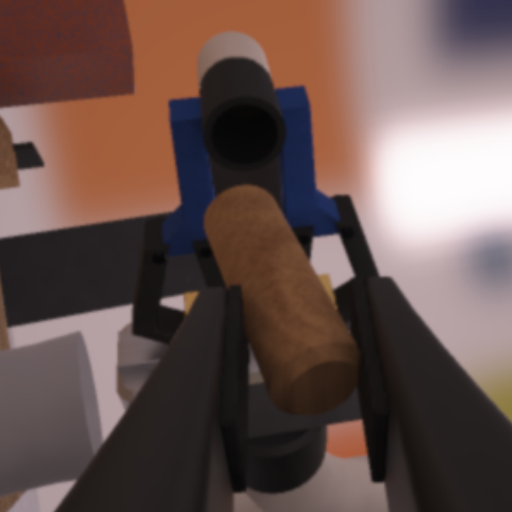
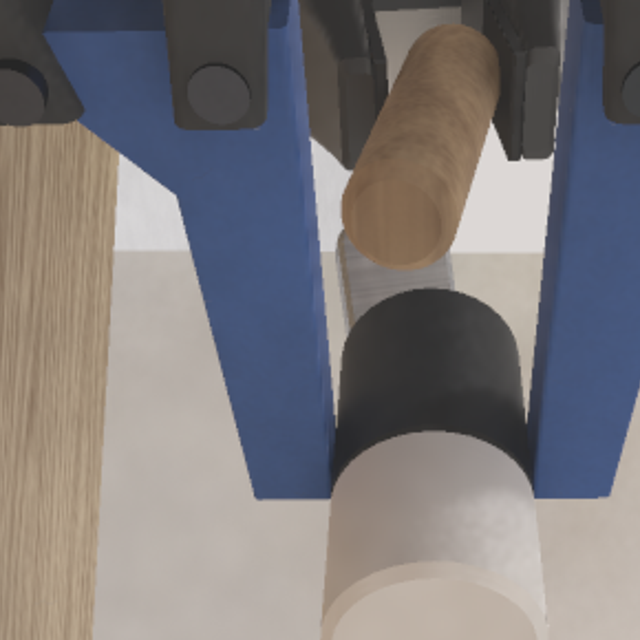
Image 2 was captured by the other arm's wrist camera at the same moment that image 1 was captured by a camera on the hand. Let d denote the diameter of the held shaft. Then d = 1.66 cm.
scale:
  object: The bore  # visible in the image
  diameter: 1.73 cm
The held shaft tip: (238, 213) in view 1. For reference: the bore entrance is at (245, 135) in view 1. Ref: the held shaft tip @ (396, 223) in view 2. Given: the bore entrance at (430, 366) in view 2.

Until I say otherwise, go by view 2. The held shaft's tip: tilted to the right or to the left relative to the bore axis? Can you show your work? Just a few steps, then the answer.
Tip at (396, 223)
50 mm back along its center line: (453, 76)
If it were straight, that would be at (399, 72)
The difference has a component of 53.5 px to the right
At about 6.02 px/mm, that's 53.5 / 6.02 = 8.9 mm
Its rear end leans asin(8.9 / 50) = 10° that way, so its tip points to the left
Final answer: left

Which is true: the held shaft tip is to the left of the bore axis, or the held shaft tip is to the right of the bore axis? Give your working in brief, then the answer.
Tip at (396, 223), bore at (430, 366)
Gap along the axis ≈ 30.2 mm
Pushed straight in, it lands at (393, 350)
Its miss has a component of 36.6 px to the left
Scale that way ≈ 8.37 px/mm
Offset = 36.6 / 8.37 = 4.4 mm
Final answer: left

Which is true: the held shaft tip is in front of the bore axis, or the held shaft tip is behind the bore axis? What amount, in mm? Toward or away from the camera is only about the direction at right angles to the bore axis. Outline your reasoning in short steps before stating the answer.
Tip at (396, 223), bore at (430, 366)
Gap along the axis ≈ 30.2 mm
Pushed straight in, it lands at (393, 350)
Its miss has a component of 15.7 px toward the viewer
Scale that way ≈ 7.01 px/mm
Offset = 15.7 / 7.01 = 2.2 mm
Final answer: in front, 2.2 mm
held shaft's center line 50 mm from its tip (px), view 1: (318, 379)
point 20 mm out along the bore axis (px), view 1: (252, 177)
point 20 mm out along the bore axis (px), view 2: (428, 277)
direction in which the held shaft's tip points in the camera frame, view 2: [-0.19, 0.71, -0.68]
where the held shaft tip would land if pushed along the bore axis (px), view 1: (229, 145)
